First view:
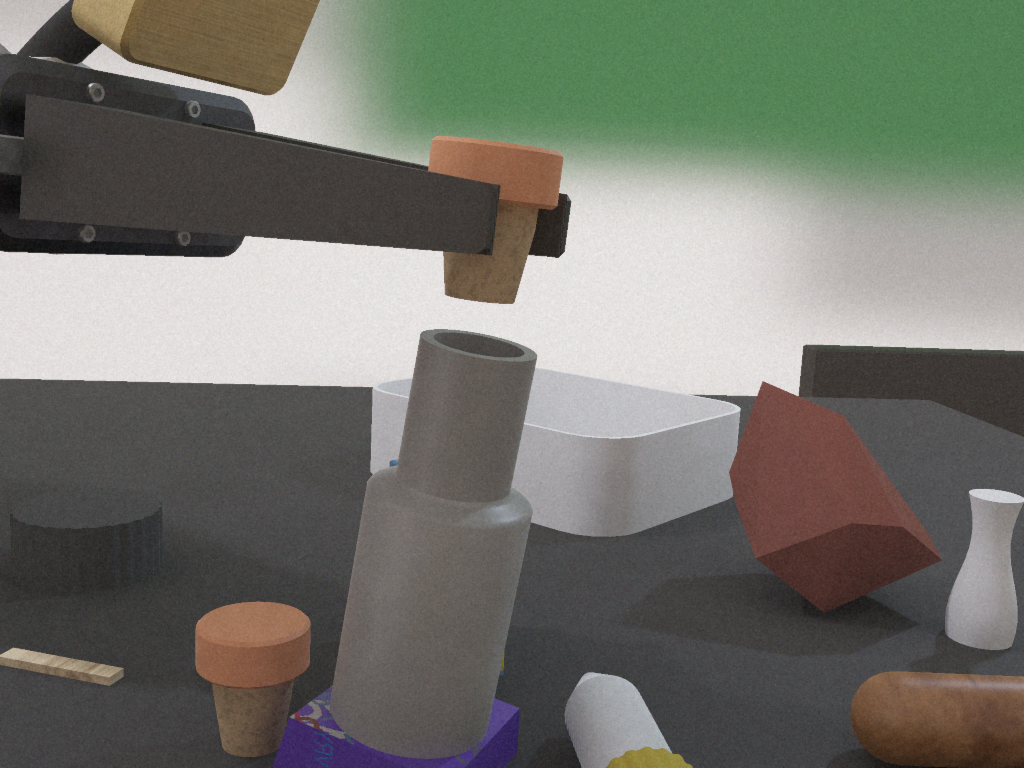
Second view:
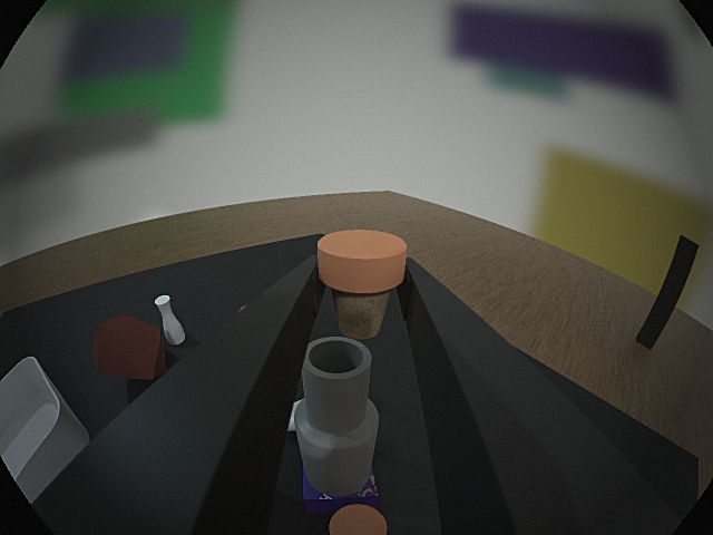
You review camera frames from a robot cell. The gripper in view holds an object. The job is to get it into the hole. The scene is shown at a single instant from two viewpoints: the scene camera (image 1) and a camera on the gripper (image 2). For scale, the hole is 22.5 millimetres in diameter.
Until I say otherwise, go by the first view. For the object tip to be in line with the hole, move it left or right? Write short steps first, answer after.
Tip at [479, 298], hole at [478, 344]
Gap along the axis ≈ 12.7 mm
Pushed straight in, it lands at [469, 351]
Its miss has a component of 7.8 px left
Scale that way ≈ 4.2 px/mm
Offset = 7.8 / 4.2 = 1.9 mm
So: right
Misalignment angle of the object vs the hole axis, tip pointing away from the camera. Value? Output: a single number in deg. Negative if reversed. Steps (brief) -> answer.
If it were straight, the object would be seen about 81° from end-on
It's seen about 85° from end-on
Its tail end leans 85 - 81 = 4° away from the camera, so its tip points toward the camera
So: -4
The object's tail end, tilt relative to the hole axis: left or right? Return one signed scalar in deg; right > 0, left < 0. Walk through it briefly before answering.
Tip at [479, 298]
30 mm back along its center line: [495, 167]
If it were straight, that would be at [503, 169]
The difference has a component of 8.5 px left
At about 4.42 px/mm, that's 8.5 / 4.42 = 1.9 mm
Its tail end leans asin(1.9 / 30) = 4° that way, so its tip points right
So: -4
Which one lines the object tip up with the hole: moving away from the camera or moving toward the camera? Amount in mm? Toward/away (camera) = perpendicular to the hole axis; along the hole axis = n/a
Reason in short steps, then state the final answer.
The first view: tip at [479, 298], hole at [478, 344]
The second view: tip at [359, 326], hole at [336, 355]
Let g be the gap along the axis, d the offset away from the first view's camera, and s the offset to the right in the first view
s ≈ -1.9 mm
In the first view it looks 10.5 mm out along the axis: 0.98 g + 0.2 d = 10.5
In the second view it looks 9.4 mm across the axis (right is positive): -0.9 d - 0.44 s = 9.4
Solving: g = 12.7 mm, d = -9.5 mm
So: 9.5 mm away
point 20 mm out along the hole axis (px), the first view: [494, 263]
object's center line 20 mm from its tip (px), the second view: [361, 281]
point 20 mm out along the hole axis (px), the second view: [336, 312]
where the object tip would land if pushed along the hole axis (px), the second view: [358, 352]
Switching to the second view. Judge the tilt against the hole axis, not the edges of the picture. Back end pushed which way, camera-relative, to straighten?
Away from the camera.
